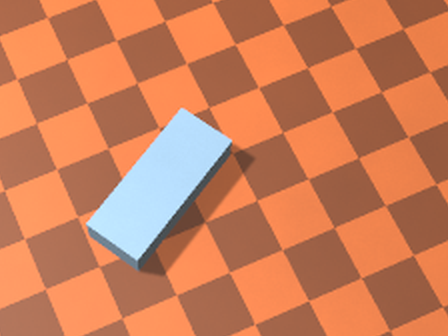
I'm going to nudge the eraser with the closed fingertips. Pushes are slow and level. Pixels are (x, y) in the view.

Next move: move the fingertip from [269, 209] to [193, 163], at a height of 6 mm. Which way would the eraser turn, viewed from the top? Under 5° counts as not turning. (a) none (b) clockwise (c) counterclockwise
c
